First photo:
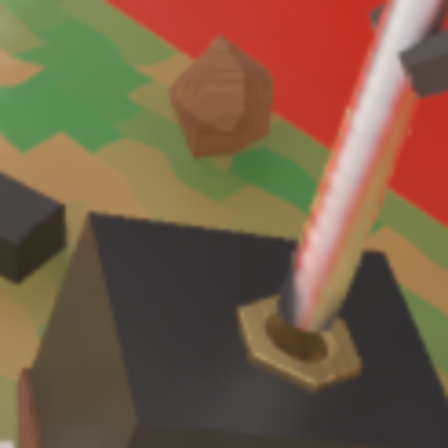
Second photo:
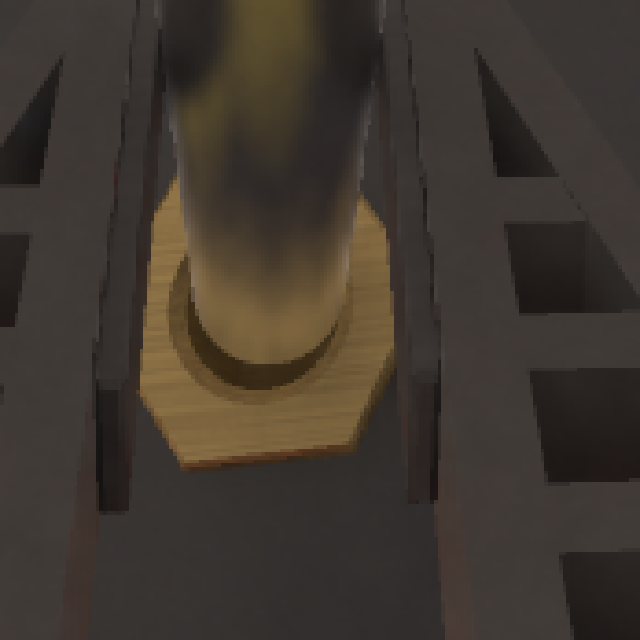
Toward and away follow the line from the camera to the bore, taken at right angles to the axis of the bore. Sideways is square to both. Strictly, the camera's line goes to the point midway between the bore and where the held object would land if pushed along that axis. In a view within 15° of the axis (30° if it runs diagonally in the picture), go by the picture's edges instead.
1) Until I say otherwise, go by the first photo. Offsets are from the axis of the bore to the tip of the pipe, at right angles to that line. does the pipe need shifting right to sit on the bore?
yes

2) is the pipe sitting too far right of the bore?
no

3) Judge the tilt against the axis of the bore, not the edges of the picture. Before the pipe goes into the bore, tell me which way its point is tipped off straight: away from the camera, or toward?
Toward

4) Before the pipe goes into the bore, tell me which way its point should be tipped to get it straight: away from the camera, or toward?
Away

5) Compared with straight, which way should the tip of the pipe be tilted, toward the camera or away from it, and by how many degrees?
Away from the camera, 8.2°

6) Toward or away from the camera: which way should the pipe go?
Toward the camera

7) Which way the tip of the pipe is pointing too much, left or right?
It points too much to the right.

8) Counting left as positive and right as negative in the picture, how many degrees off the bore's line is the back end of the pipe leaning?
4.6°
